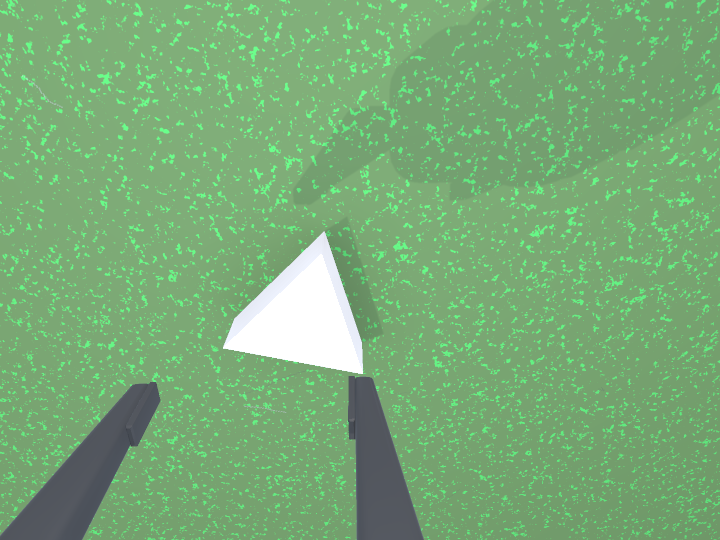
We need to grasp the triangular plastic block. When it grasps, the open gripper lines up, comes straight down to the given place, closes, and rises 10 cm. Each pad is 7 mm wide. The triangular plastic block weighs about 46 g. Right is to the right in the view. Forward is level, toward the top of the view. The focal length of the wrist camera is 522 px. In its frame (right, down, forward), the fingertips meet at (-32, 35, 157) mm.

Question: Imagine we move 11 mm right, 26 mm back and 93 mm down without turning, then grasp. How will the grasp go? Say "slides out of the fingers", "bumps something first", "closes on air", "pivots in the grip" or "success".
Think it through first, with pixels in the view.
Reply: Open fingertips: (253, 311) and (371, 308)
Their height above the table: 10 mm
Way in: a finger hits the triangular plastic block at (246, 325).
Answer: bumps something first
